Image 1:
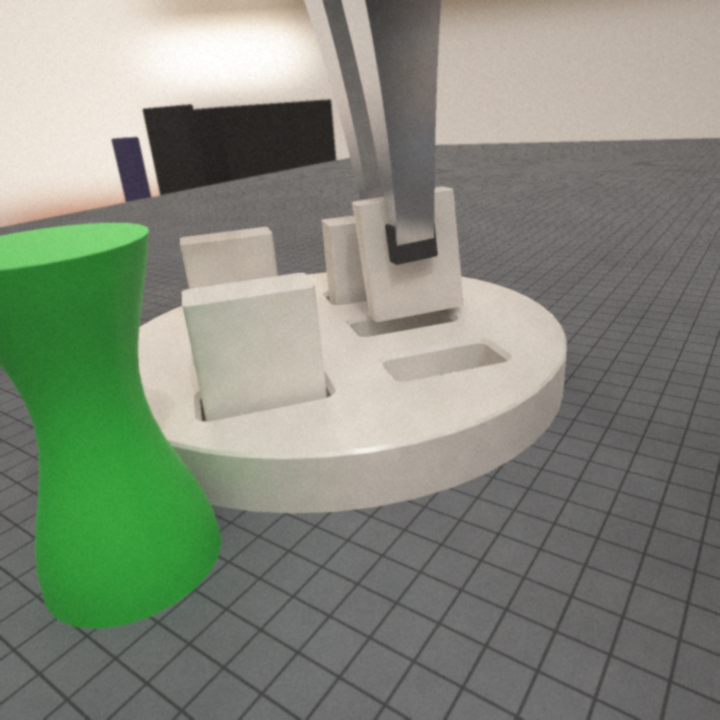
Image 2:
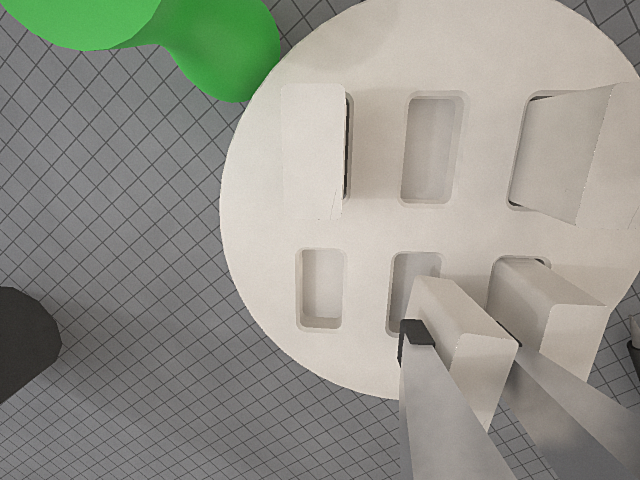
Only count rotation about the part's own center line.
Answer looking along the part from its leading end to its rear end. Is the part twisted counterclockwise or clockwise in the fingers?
Counterclockwise

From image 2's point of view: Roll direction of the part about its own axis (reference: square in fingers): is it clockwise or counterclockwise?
Clockwise

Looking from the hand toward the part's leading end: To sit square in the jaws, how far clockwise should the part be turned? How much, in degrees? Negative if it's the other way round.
-8

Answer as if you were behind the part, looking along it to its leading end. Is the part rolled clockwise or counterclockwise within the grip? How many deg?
Clockwise, 8°
